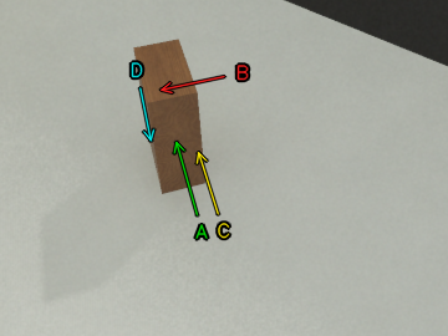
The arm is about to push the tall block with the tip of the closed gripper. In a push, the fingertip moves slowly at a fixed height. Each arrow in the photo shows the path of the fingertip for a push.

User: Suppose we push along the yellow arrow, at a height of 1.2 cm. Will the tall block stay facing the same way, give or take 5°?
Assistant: No.
